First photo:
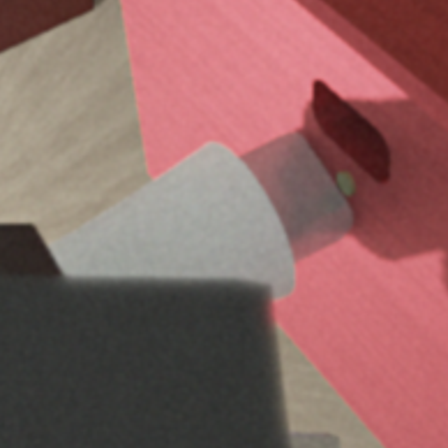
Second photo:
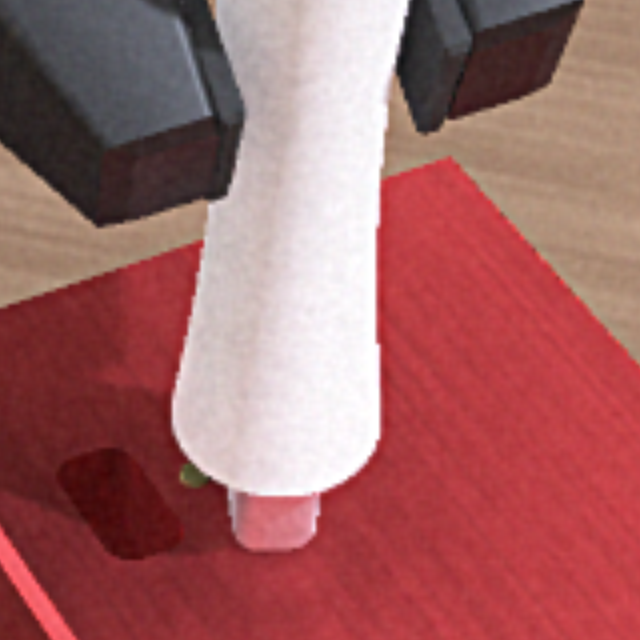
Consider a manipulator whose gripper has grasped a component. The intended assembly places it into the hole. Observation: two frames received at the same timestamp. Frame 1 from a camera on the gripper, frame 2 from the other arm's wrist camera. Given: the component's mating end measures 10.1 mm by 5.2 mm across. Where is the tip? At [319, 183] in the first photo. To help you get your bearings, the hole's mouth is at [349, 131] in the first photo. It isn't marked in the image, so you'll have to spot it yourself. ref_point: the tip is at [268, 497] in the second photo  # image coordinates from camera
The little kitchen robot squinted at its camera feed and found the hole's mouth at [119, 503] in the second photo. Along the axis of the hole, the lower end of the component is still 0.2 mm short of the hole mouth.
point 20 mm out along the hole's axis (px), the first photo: [122, 243]
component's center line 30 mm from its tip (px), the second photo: [300, 114]
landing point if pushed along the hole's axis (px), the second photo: [268, 499]
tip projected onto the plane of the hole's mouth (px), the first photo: [320, 182]
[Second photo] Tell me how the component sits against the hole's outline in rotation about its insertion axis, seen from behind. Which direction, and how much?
Clockwise, 23 degrees
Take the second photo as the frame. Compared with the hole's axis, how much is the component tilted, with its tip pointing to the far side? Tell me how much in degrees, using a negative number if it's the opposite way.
0
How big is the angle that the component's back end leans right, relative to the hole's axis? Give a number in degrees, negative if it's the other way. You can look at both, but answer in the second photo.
0
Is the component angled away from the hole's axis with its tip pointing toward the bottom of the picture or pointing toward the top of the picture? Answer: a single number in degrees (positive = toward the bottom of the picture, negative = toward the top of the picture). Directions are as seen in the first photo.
0
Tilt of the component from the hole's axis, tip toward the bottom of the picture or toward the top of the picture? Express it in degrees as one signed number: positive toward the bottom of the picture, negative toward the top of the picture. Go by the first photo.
0
